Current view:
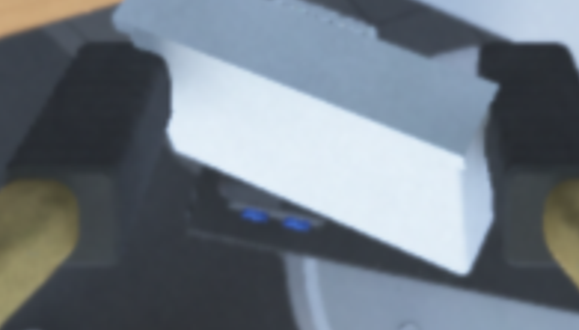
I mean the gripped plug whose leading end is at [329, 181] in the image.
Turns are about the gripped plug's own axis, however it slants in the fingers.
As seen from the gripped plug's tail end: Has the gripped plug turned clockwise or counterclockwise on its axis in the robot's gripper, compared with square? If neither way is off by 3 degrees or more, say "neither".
Clockwise
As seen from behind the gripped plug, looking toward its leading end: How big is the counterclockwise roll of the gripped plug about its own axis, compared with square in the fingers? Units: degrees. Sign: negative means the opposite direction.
-26
